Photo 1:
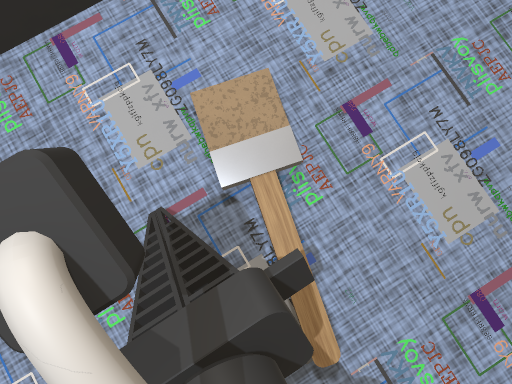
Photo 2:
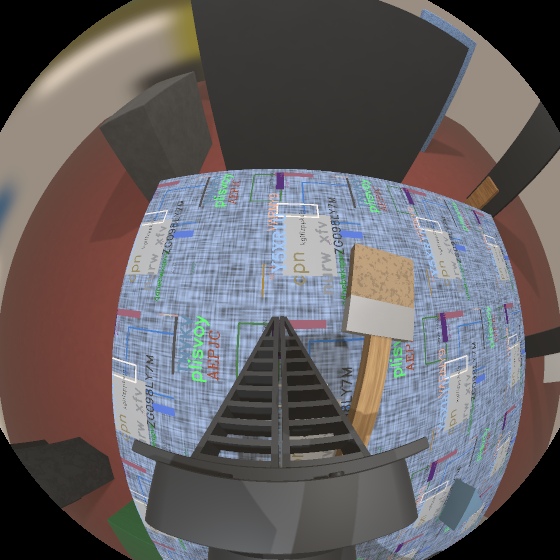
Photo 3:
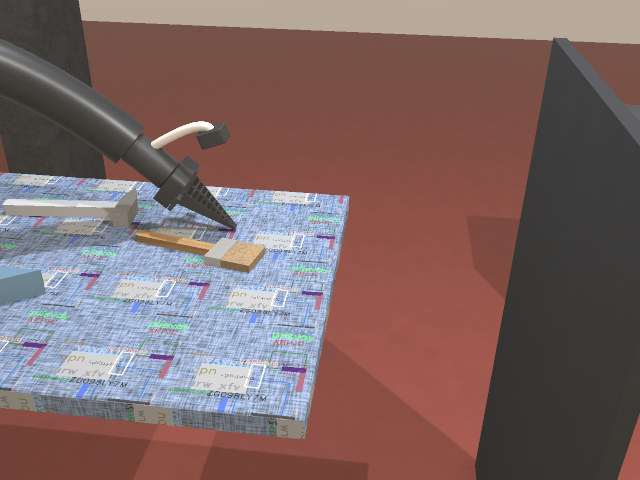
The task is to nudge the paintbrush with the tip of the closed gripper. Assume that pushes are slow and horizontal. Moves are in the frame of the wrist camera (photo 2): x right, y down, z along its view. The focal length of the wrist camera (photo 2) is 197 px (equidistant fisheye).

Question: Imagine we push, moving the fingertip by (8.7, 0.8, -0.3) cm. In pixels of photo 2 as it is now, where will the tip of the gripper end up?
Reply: (390, 324)

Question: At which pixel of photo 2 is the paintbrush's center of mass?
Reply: (377, 340)

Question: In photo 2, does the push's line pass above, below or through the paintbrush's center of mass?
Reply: Above it

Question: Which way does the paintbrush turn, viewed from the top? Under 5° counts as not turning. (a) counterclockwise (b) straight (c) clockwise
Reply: c

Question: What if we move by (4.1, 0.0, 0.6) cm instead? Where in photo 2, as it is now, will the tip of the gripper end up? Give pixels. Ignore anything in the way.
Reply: (333, 315)

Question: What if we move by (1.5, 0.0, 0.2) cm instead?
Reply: (300, 317)
